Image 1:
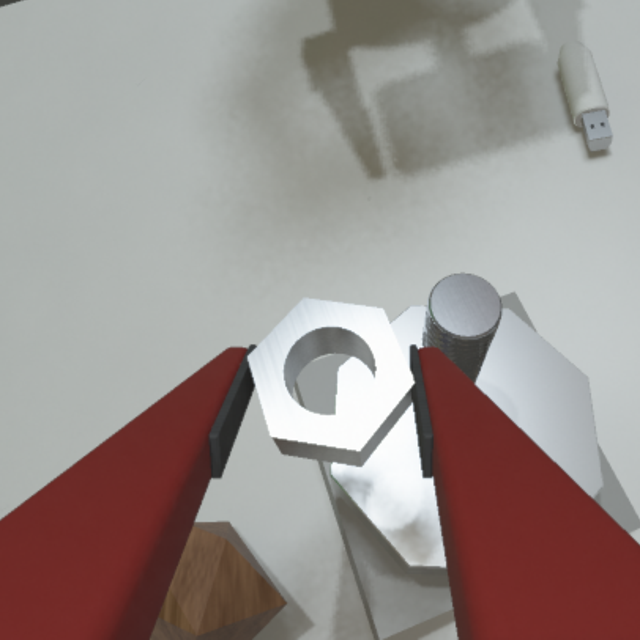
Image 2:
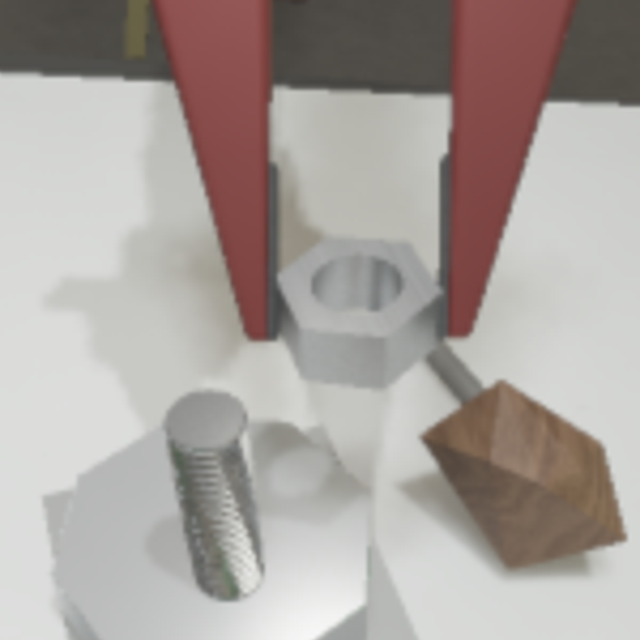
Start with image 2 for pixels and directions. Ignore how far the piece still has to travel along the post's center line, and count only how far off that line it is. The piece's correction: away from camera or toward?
Toward the camera.

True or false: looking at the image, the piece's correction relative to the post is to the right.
False

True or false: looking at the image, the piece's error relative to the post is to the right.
True
